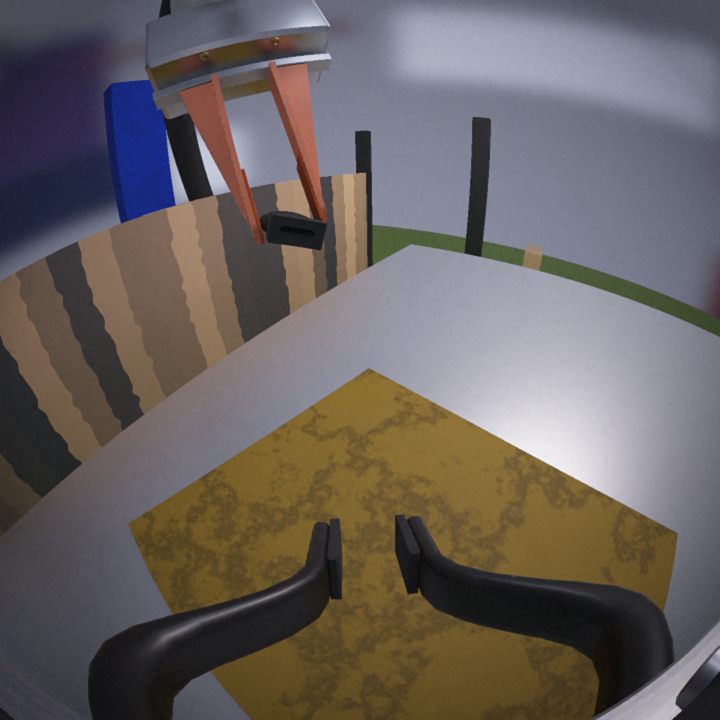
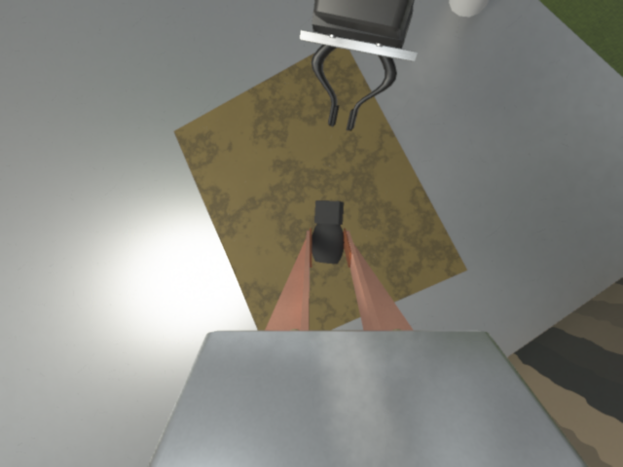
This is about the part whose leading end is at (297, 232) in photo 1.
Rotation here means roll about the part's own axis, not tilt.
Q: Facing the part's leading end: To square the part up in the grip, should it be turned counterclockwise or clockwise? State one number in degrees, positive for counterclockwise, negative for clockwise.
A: +24.8
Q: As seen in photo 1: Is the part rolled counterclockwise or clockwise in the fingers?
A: clockwise
